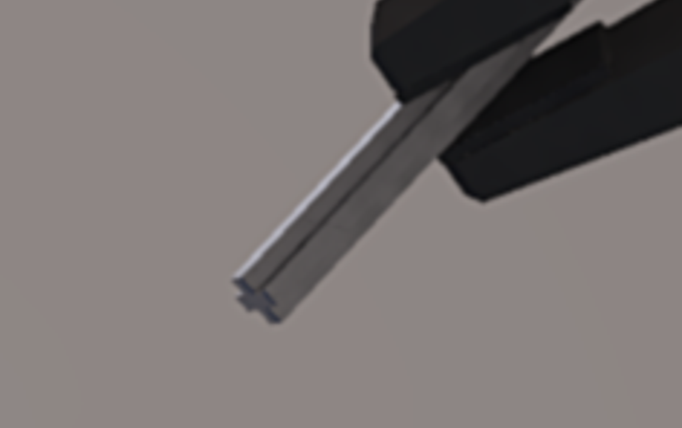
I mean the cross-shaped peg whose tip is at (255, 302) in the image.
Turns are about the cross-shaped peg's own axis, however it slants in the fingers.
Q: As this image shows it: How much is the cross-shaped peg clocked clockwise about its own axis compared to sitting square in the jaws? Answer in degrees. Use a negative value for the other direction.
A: -12

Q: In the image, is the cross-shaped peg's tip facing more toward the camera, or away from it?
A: Toward
